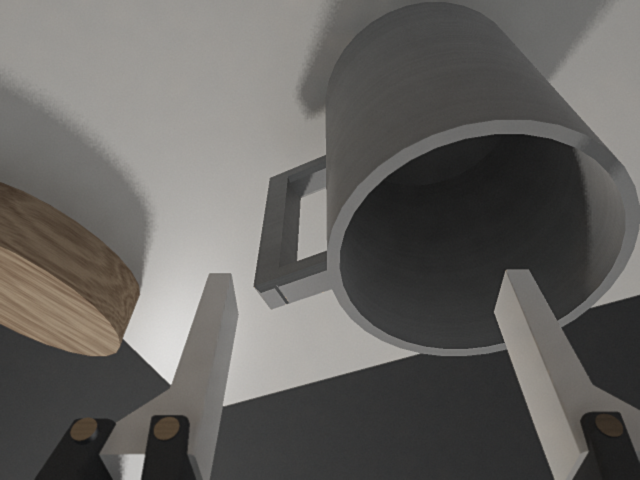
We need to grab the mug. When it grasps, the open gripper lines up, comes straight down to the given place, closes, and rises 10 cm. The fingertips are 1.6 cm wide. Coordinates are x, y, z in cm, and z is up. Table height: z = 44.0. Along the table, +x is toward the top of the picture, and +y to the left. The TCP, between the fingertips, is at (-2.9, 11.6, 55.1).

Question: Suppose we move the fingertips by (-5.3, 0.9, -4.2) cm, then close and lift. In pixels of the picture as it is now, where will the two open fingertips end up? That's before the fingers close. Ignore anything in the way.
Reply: (240, 316) and (417, 314)

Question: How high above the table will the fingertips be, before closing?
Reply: 6.9 cm

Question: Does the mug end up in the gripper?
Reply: No.

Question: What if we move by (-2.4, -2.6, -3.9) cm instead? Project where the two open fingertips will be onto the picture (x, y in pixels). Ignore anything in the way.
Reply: (331, 265) and (529, 263)

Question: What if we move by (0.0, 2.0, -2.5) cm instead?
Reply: (178, 236) and (408, 232)

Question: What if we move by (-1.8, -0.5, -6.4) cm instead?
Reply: (276, 208) and (458, 206)

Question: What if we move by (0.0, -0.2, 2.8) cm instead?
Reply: (229, 384) and (545, 381)
